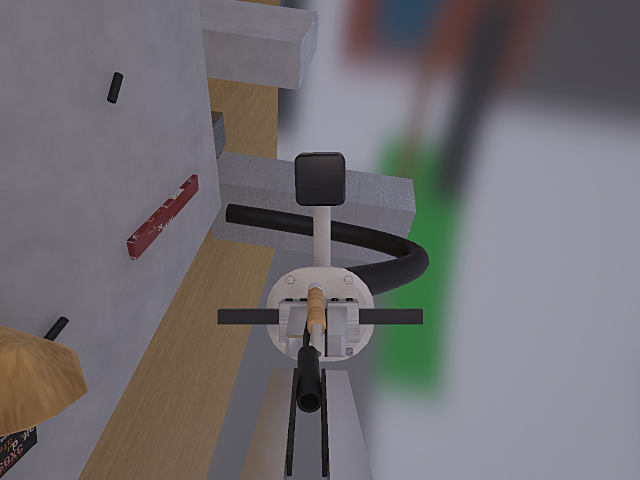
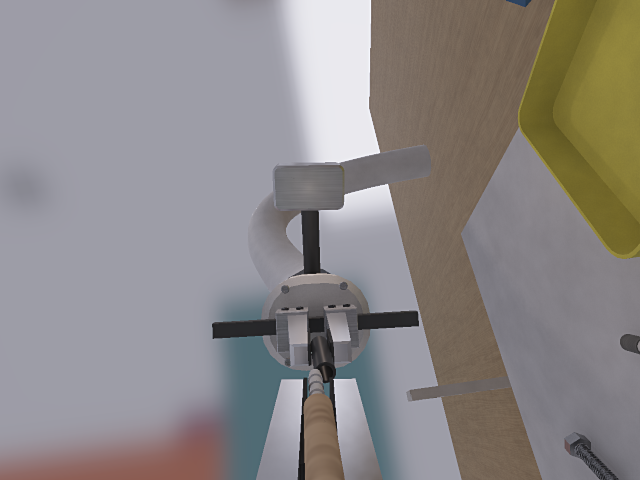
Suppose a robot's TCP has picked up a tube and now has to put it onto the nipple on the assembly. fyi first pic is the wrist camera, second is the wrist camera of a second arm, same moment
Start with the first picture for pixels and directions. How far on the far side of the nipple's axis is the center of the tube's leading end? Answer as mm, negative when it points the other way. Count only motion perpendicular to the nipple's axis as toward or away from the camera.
0
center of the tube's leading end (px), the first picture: (307, 354)
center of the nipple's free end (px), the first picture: (317, 354)
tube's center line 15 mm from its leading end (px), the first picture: (308, 378)
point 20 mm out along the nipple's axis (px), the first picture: (319, 388)
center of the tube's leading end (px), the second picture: (325, 373)
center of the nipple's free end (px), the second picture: (314, 374)
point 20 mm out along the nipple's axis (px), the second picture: (312, 351)
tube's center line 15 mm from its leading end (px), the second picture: (321, 355)
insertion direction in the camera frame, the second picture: [0.06, 0.08, -1.00]
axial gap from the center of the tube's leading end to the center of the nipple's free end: 0 mm
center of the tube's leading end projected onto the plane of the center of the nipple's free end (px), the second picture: (325, 373)
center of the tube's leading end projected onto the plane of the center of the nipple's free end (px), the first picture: (307, 353)
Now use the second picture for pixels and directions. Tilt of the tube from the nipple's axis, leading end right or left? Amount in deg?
1.3 deg right
